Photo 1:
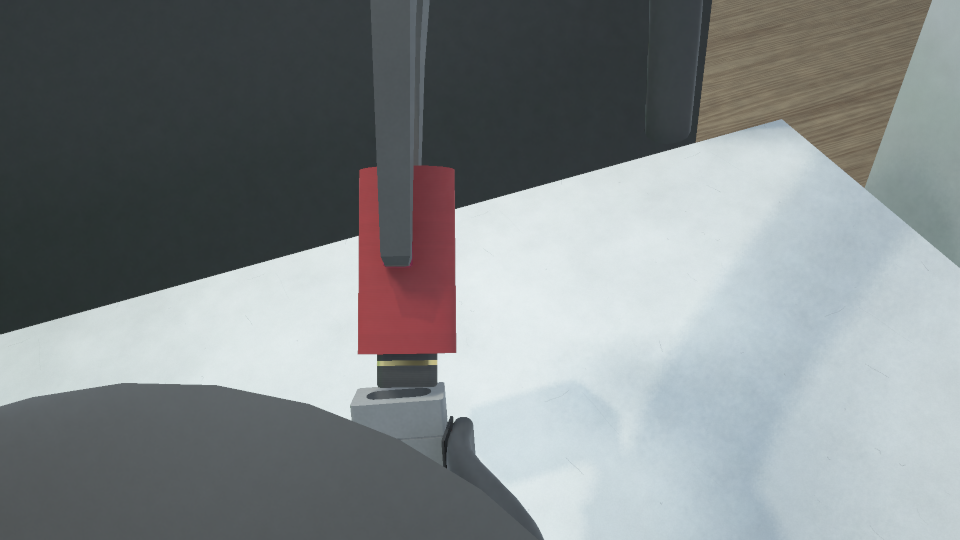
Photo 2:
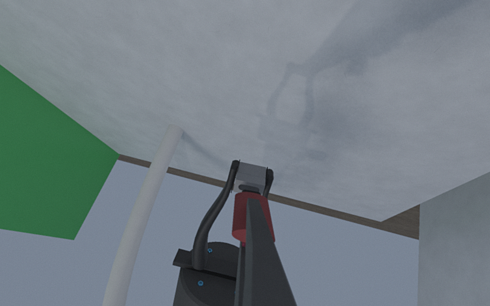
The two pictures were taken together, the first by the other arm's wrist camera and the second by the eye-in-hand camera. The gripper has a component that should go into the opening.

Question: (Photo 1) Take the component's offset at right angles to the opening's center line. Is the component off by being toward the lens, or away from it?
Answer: Toward the lens, 2.2 mm.
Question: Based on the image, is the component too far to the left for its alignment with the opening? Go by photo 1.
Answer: No
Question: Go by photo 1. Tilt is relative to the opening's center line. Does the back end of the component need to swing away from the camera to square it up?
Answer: No
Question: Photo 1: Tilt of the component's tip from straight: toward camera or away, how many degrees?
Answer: Toward, 16°
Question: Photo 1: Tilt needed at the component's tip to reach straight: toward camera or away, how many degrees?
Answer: Away, 16°
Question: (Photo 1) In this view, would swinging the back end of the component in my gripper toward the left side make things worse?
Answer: No
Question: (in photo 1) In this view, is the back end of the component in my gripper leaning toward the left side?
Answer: No
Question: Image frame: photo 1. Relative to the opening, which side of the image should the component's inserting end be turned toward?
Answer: Right
